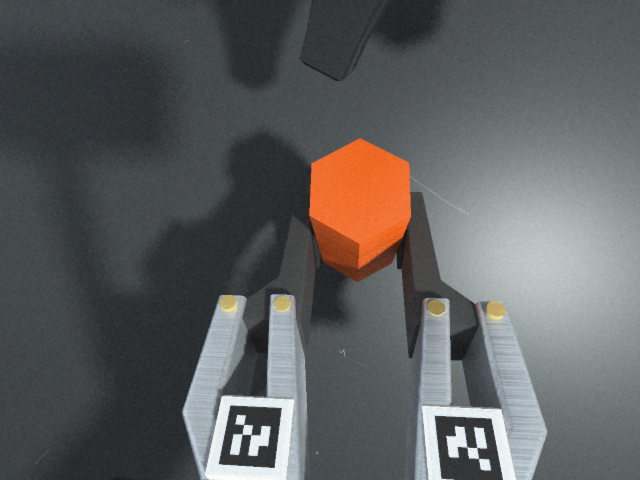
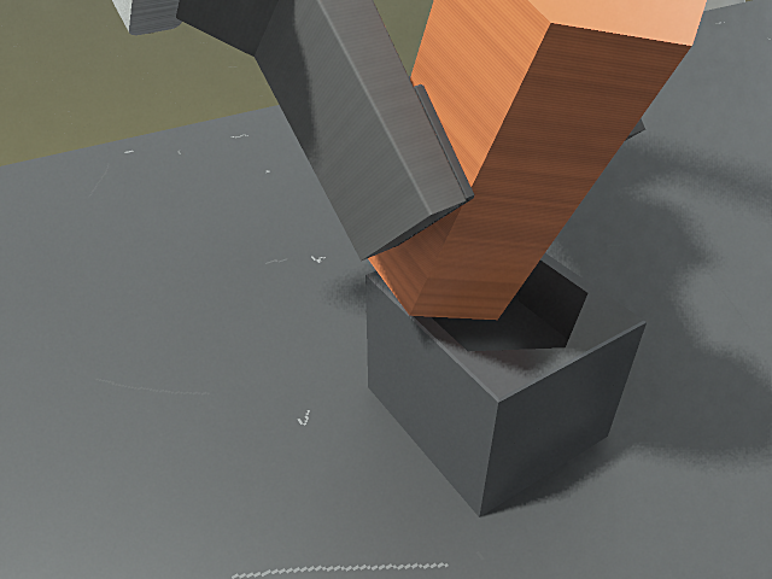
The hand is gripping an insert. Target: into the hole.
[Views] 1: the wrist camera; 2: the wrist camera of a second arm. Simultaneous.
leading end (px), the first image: (357, 243)
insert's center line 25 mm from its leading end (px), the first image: (358, 224)
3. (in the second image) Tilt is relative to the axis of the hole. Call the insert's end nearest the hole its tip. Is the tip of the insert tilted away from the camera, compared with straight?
Yes
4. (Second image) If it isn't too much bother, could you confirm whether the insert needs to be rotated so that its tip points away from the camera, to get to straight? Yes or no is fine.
No
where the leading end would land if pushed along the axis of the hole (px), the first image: (357, 241)
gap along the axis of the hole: 7 mm
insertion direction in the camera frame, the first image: [0.09, -0.07, 0.99]
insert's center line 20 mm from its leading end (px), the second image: (480, 179)
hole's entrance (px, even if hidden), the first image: (342, 220)
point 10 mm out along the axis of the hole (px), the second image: (506, 252)
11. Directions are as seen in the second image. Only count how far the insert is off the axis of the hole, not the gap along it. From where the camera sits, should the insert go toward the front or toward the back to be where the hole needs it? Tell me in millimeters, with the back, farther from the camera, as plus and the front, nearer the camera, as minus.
-2 mm
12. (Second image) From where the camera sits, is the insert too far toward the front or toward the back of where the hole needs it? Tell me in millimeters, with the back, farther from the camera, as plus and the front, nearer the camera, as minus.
+2 mm
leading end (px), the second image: (444, 252)
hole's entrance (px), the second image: (500, 296)
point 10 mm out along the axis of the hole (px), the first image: (341, 221)
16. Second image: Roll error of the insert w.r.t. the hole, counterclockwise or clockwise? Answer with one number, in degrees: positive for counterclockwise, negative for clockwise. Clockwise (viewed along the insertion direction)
3
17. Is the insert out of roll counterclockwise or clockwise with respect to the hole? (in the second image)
counterclockwise
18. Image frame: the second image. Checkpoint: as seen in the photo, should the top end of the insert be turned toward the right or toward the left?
left
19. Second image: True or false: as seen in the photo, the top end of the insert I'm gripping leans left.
False
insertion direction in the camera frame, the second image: [-0.01, 0.78, 0.63]
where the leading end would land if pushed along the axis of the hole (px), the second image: (442, 284)
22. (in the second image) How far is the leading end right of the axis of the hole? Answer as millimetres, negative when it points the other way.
-11
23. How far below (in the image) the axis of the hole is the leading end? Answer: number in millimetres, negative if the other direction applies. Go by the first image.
9
